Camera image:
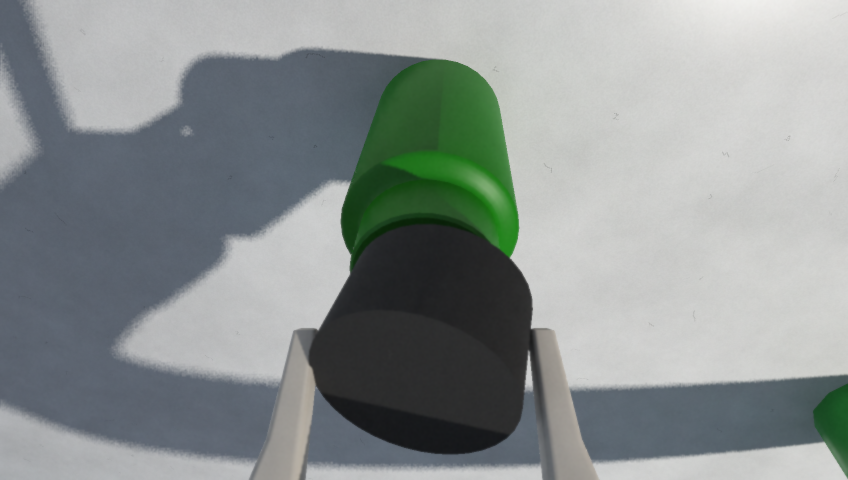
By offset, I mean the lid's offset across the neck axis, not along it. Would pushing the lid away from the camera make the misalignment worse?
Yes
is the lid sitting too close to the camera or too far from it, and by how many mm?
too far from the camera, 1.4 mm
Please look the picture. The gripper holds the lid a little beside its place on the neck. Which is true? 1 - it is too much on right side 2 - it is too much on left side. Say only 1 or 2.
1
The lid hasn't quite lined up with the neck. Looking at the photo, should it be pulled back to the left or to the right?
It should be pulled back to the left.
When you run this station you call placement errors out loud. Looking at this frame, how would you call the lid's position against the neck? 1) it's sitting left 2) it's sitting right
2
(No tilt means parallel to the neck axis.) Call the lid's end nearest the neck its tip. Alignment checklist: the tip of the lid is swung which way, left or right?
right
